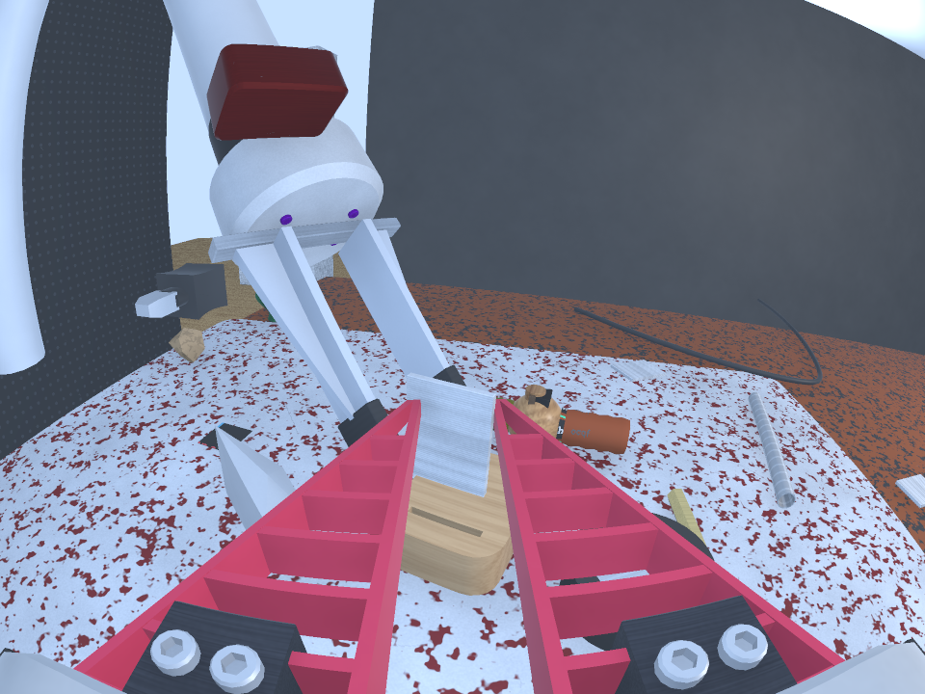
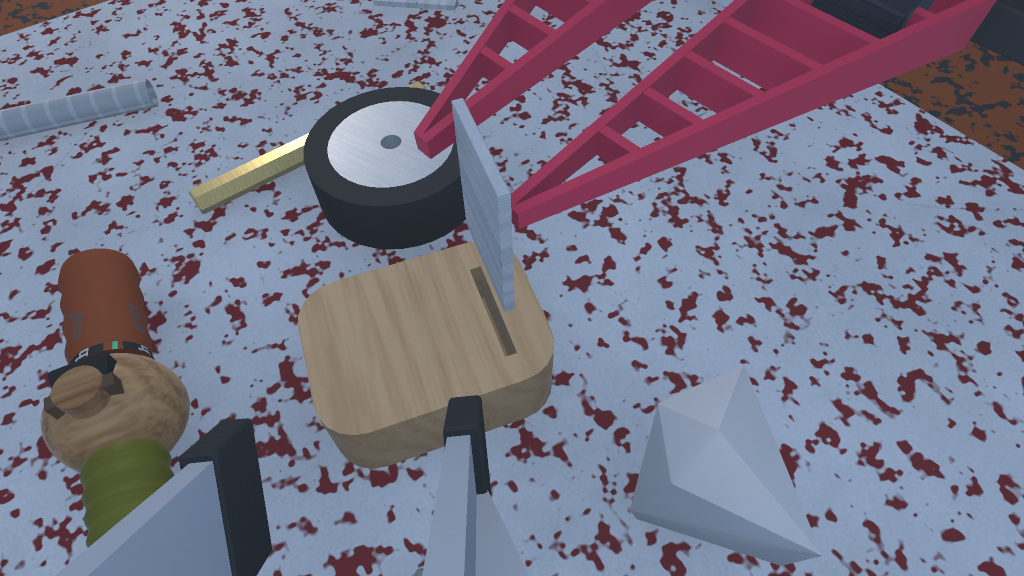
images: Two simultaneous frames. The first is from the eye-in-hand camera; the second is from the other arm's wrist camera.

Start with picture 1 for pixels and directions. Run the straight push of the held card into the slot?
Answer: Yes. It's lined up and straight, so push it straight in.
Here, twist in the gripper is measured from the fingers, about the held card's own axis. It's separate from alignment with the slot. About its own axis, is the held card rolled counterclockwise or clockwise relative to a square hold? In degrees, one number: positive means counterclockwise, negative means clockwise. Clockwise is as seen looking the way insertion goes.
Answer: -25
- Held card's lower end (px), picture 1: (445, 483)
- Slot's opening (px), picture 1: (444, 521)
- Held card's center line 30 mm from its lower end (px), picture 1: (449, 391)
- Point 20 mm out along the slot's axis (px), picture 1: (446, 471)
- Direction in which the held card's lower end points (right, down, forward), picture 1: [-0.05, 0.93, 0.37]
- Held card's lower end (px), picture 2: (489, 264)
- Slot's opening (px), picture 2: (492, 309)
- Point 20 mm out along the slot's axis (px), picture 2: (487, 253)
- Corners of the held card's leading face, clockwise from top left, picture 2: (466, 224), (476, 221), (514, 309), (504, 313)
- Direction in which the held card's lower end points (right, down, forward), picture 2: [0.02, 0.58, 0.81]
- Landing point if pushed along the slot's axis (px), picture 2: (493, 308)
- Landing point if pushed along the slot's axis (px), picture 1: (444, 522)
